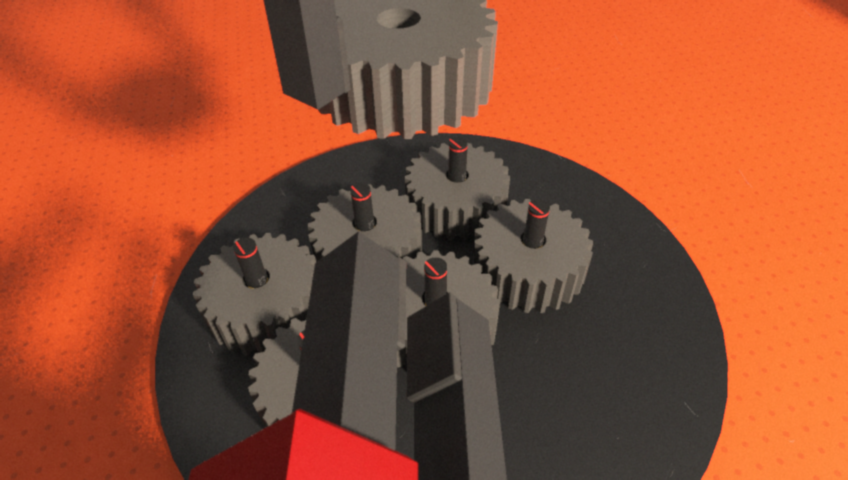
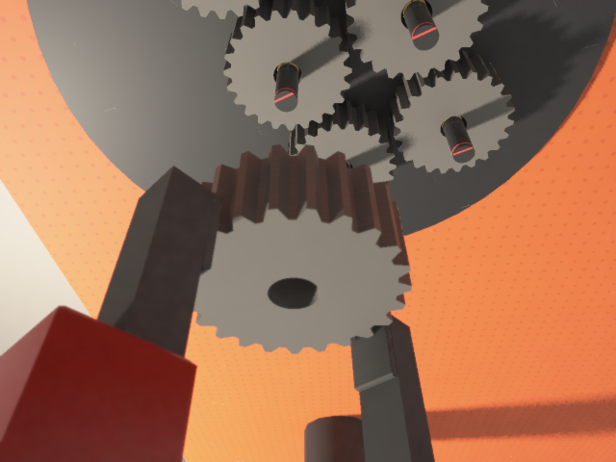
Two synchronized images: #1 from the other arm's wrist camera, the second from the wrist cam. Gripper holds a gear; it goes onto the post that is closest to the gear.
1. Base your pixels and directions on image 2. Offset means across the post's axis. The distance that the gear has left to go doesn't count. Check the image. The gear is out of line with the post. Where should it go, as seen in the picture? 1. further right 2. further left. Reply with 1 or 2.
2

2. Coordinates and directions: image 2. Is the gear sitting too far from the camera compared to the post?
No

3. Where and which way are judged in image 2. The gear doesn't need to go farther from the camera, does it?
Yes, it does.
